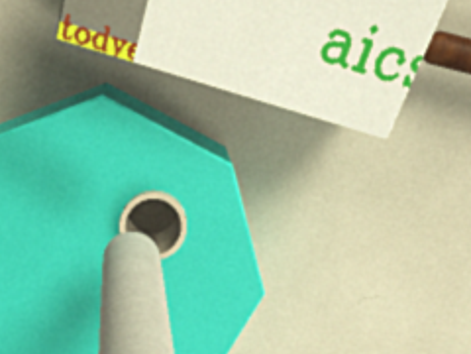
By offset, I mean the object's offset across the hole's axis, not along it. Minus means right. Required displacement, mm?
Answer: -5 mm

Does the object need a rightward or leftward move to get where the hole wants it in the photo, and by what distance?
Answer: Rightward, 5 mm

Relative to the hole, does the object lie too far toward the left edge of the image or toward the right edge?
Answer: It lies too far toward the left edge.

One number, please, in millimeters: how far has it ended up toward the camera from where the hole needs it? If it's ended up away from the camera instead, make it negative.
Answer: -3 mm

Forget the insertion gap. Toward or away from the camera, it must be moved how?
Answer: Toward the camera

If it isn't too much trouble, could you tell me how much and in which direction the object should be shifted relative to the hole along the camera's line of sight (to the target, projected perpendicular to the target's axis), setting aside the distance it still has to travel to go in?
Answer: 3 mm toward the camera

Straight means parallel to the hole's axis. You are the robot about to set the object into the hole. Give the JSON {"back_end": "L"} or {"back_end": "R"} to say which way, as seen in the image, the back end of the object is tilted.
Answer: {"back_end": "R"}

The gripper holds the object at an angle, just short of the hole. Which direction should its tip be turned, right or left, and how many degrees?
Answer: Right, 2.1 degrees

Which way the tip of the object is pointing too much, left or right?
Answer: It points too much to the left.
